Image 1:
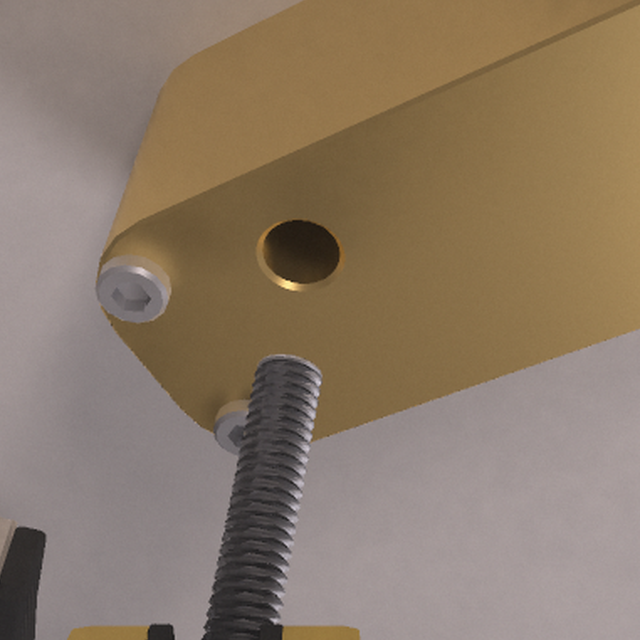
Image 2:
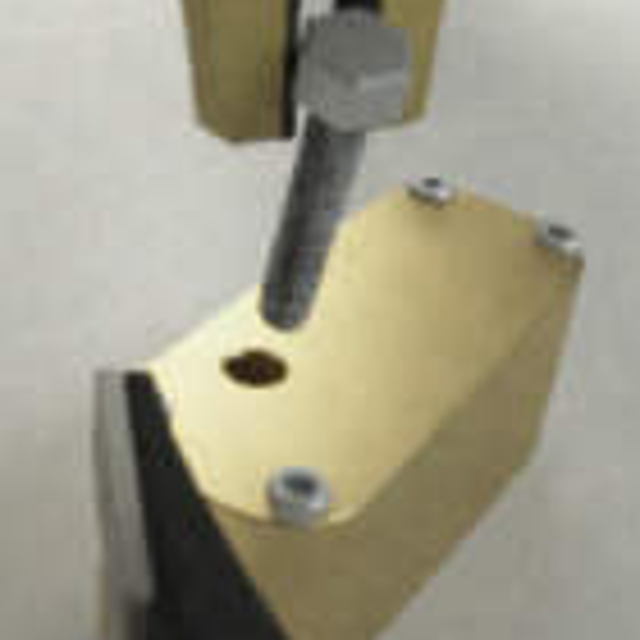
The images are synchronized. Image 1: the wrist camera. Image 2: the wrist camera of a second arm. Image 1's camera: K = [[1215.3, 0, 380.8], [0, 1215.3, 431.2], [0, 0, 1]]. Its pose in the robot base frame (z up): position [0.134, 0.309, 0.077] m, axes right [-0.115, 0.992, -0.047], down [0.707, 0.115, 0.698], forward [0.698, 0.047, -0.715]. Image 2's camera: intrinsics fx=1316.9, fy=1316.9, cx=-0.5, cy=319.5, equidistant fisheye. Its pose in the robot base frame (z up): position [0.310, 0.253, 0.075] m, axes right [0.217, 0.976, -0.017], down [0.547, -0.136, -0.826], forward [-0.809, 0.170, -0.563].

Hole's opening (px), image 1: [300, 255]
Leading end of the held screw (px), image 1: [290, 369]
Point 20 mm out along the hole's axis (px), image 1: [276, 406]
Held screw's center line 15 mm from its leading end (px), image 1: [260, 527]
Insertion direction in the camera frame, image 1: [0.05, -0.70, 0.71]
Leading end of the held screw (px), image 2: [282, 312]
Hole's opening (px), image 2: [254, 367]
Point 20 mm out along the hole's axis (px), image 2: [271, 211]
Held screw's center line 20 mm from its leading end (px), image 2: [320, 184]
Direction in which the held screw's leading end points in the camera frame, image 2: [-0.01, 0.59, 0.81]
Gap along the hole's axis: 10.4 mm
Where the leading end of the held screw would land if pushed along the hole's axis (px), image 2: [272, 390]
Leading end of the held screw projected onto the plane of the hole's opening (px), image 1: [301, 296]
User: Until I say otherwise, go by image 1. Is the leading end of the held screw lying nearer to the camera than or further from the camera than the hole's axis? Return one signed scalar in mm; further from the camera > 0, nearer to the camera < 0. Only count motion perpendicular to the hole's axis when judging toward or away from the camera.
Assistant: 4.6
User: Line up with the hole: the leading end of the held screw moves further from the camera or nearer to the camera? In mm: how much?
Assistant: Nearer, 4.6 mm
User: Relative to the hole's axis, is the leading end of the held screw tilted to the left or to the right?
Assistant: Right
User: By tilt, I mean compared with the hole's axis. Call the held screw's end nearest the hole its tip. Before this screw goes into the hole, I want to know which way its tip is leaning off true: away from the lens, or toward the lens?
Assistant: Toward the lens
